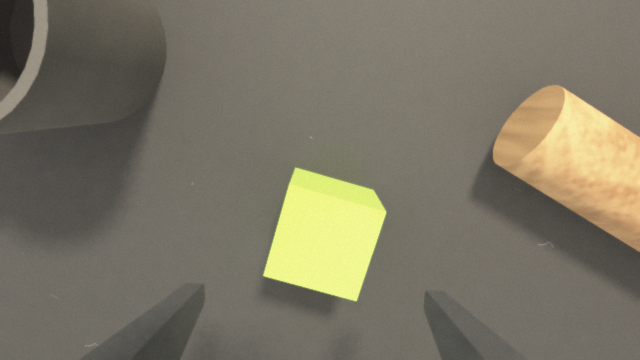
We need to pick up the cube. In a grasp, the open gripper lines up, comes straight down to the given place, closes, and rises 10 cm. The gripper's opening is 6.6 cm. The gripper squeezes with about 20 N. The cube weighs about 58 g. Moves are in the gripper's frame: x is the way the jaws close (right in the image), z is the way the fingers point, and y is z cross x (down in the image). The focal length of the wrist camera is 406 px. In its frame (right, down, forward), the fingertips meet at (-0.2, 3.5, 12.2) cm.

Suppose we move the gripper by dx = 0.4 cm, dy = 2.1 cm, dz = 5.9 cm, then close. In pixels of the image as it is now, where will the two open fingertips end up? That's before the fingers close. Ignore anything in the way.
(250, 275) and (396, 280)

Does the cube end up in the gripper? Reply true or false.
false

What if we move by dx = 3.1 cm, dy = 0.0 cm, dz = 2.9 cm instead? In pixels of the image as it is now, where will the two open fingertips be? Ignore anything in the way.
(309, 258) and (487, 263)

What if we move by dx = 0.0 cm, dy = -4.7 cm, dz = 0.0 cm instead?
(200, 137) and (437, 144)

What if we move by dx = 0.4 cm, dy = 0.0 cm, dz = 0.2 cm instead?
(218, 290) and (434, 296)

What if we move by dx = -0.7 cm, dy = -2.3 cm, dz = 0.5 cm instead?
(184, 212) and (402, 219)

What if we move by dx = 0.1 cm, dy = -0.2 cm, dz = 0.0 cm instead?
(207, 286) and (427, 293)

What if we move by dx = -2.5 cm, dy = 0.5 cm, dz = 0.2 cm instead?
(125, 300) and (339, 306)
